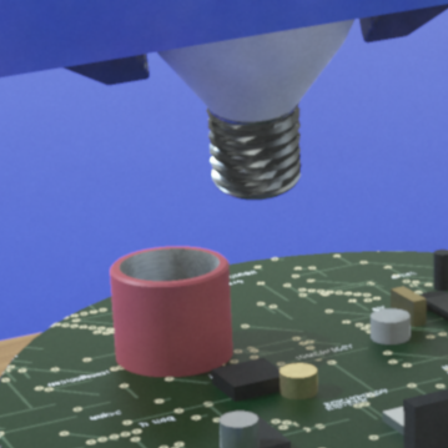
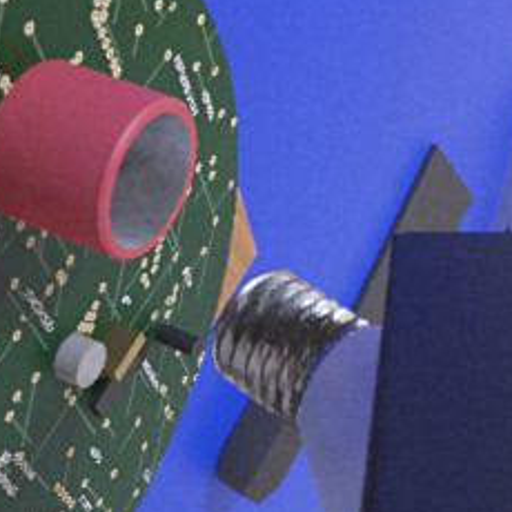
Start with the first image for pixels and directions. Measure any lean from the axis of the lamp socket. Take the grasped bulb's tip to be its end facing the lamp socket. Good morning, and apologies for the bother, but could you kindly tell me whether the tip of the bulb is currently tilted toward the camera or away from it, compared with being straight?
Away

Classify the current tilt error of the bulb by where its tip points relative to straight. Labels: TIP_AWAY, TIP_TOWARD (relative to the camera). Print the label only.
TIP_AWAY

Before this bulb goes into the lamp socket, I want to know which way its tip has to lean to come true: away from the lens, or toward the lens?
Toward the lens

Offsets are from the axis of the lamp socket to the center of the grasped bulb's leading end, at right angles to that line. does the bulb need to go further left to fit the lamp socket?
yes

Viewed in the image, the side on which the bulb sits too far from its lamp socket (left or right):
Right

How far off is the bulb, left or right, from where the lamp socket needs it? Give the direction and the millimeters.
14.0 mm right
